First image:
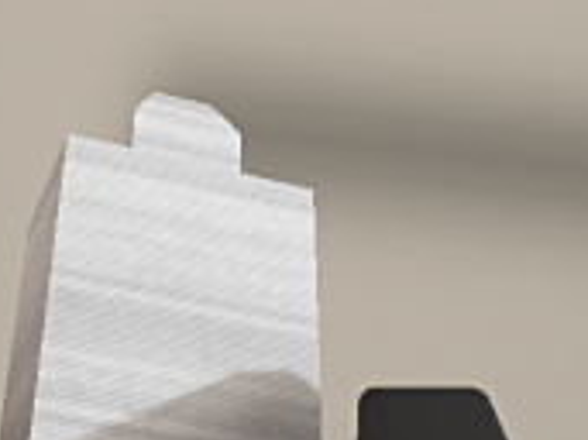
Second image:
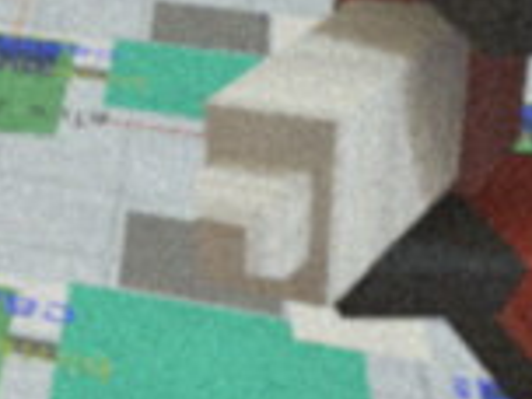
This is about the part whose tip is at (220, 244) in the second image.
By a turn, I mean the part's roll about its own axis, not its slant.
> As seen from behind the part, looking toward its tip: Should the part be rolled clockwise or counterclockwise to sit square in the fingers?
Counterclockwise

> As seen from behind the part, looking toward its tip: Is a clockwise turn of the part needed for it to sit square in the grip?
No
